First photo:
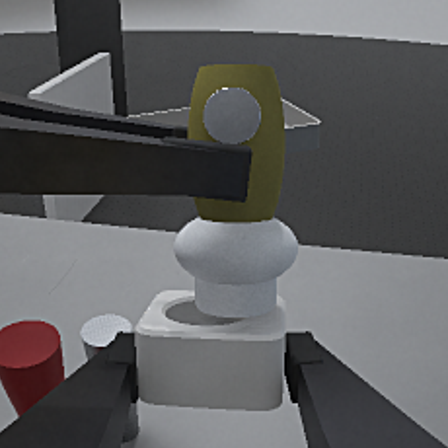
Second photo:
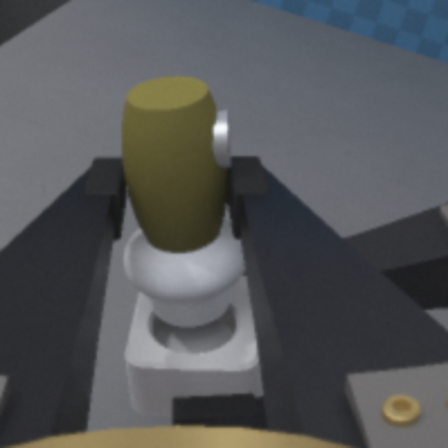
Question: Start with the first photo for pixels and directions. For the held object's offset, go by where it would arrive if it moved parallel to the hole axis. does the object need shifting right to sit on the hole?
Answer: no
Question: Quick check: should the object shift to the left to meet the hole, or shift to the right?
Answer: It should shift to the left.
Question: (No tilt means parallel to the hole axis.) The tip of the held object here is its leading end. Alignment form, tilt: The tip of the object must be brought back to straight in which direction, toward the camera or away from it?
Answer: The tip must be brought back 3° away from the camera.
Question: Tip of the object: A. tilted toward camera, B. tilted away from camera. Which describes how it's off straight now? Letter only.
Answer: A
